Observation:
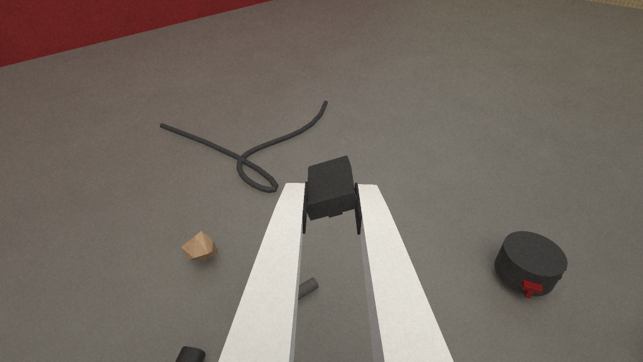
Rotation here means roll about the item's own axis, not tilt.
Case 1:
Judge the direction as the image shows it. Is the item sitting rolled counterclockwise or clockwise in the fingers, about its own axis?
counterclockwise
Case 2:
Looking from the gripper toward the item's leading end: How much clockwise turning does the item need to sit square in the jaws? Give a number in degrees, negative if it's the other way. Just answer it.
20
